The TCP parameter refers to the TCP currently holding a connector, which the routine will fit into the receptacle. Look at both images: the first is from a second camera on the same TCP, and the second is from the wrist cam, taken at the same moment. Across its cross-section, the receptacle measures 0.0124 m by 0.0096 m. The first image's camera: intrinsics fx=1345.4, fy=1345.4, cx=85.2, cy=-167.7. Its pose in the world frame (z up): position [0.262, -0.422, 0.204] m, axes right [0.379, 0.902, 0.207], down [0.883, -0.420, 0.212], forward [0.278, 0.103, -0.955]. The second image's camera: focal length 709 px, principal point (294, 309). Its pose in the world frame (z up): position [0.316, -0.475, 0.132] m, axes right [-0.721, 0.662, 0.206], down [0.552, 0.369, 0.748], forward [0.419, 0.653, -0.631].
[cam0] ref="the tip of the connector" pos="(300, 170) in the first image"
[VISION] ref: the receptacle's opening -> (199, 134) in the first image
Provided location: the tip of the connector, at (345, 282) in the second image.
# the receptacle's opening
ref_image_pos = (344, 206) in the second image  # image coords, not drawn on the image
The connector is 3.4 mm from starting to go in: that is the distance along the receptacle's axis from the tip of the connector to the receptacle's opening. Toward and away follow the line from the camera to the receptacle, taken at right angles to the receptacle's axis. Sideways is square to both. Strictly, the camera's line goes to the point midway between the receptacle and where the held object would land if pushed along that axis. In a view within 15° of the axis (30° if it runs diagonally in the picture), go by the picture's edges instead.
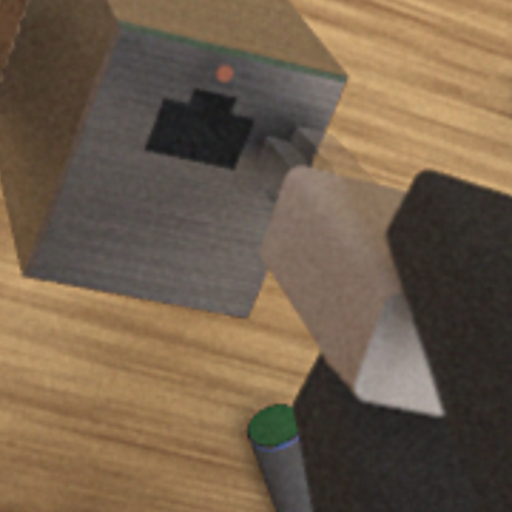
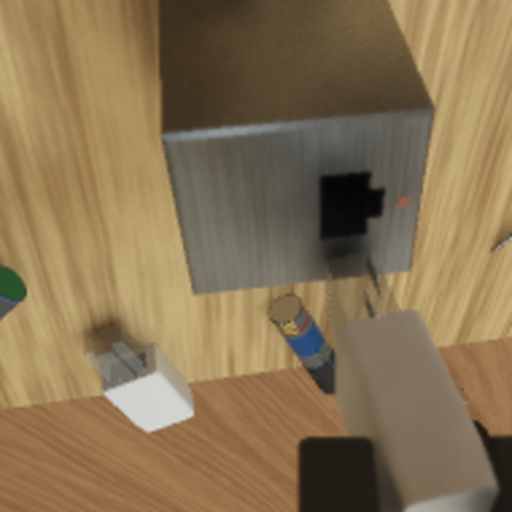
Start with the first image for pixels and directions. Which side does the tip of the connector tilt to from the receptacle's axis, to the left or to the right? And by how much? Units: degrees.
3° left
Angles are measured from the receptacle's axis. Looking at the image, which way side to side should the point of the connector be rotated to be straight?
Right
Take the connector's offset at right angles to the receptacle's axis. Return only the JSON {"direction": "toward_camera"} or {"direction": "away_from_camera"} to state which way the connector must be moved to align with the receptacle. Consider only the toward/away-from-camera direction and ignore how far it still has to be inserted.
{"direction": "toward_camera"}
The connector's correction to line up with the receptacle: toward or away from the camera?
Toward
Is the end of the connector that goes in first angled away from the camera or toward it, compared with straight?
away
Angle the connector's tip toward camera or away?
toward
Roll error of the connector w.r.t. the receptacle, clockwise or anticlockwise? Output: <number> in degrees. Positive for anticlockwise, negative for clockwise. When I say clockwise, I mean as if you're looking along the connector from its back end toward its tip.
0
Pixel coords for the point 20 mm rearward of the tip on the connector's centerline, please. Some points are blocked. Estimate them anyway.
(361, 247)
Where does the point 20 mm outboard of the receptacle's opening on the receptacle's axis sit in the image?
(247, 226)
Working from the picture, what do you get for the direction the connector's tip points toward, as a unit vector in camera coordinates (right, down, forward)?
[-0.18, -0.18, 0.97]
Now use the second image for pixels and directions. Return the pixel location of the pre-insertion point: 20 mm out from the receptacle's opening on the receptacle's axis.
(371, 311)
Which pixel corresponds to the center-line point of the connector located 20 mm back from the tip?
(385, 382)
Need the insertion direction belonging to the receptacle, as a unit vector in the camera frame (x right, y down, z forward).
[-0.12, -0.76, 0.64]
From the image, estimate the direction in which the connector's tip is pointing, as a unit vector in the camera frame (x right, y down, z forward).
[-0.23, -0.72, 0.66]
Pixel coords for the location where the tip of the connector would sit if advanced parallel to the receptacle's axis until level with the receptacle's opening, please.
(341, 266)
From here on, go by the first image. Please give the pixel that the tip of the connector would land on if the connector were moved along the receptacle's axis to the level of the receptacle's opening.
(291, 156)
